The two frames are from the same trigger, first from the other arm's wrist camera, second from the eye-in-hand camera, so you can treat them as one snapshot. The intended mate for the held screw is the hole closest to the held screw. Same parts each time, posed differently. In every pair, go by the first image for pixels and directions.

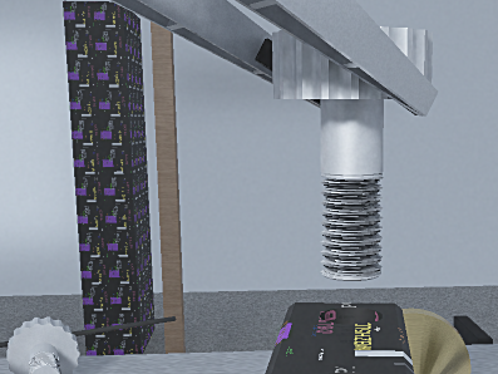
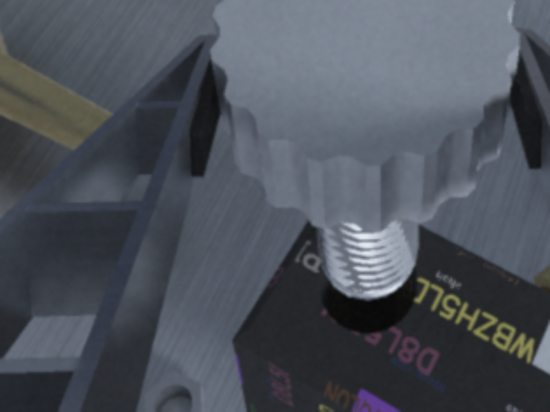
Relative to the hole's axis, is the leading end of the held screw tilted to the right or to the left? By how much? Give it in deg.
0°
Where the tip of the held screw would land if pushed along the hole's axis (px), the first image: (351, 315)
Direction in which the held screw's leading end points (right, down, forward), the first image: [0.00, 0.97, 0.23]

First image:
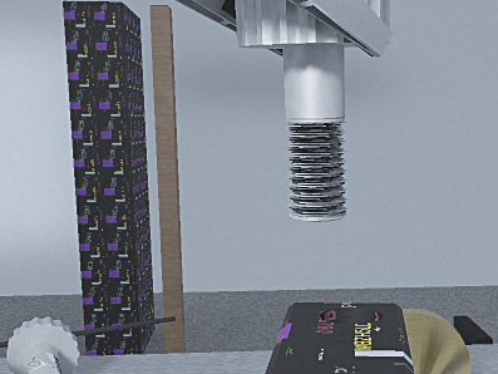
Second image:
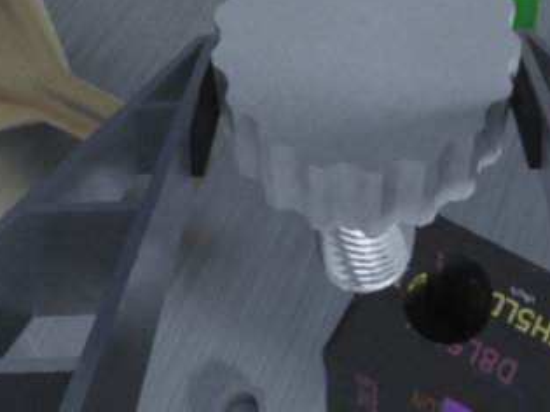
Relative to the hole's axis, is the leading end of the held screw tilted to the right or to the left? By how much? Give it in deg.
Right, 1°
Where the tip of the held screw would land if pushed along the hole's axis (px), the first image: (318, 304)
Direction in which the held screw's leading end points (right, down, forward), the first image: [0.02, 0.97, 0.26]
